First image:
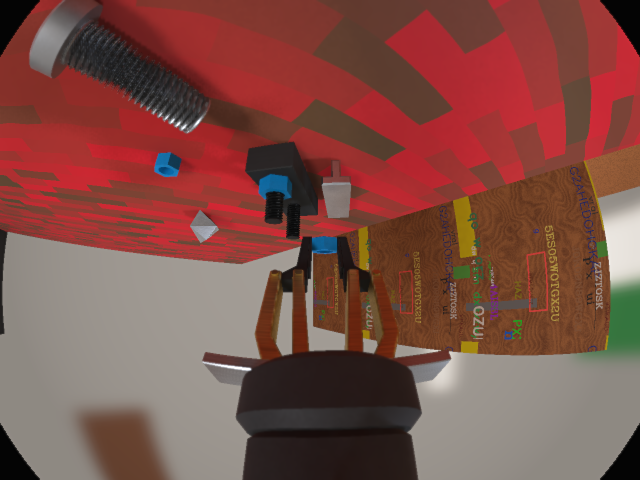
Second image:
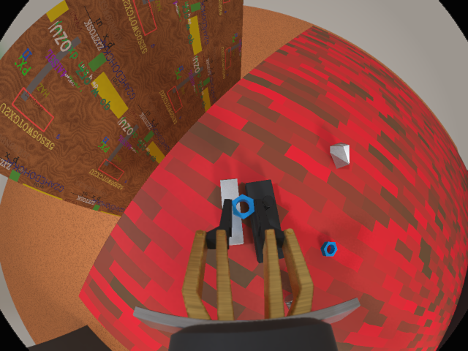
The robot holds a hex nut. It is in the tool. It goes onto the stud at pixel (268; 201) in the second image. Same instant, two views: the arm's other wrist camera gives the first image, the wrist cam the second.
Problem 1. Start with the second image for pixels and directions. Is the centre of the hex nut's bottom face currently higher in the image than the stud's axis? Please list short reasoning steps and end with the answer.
Leading end at [242, 207], stud at [268, 201]
Gap along the axis ≈ 2.3 mm
Pushed straight on, it lands at [242, 208]
Its miss has a component of 6.8 px toward the bottom of the picture
Scale that way ≈ 1.0 px/mm
Offset = 6.8 / 1.0 = 6.8 mm
=> No
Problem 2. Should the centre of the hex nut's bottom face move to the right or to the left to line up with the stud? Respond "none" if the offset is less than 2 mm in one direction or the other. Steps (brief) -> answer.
Leading end at [242, 207], stud at [268, 201]
Gap along the axis ≈ 2.3 mm
Pushed straight on, it lands at [242, 208]
Its miss has a component of 26.4 px to the left
Scale that way ≈ 1.01 px/mm
Offset = 26.4 / 1.01 = 26.1 mm
=> Right
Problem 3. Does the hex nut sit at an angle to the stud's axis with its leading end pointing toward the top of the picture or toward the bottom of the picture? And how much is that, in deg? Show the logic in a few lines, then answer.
Leading end at [242, 207]
10 mm back along its center line: [243, 206]
If it were straight, that would be at [243, 206]
The difference has a component of 0.0 px toward the bottom of the picture
At about 1.1 px/mm, that's 0.0 / 1.1 = 0.0 mm
Its rear end leans asin(0.0 / 10) = 0° that way
=> 0°
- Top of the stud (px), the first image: [292, 238]
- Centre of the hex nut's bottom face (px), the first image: [324, 239]
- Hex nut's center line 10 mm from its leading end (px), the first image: [324, 251]
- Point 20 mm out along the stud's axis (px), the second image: [273, 196]
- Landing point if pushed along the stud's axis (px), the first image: [324, 236]
